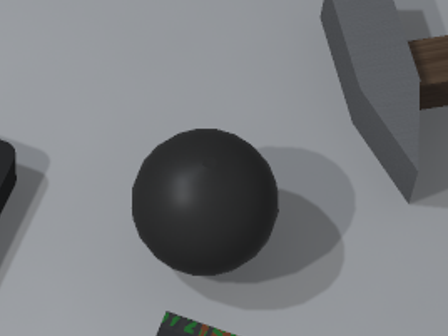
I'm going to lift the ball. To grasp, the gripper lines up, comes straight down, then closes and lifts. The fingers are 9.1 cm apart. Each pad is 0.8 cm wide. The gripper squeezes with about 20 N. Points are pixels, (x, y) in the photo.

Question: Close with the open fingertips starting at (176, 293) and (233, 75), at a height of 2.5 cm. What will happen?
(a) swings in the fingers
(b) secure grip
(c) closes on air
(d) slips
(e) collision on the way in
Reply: b
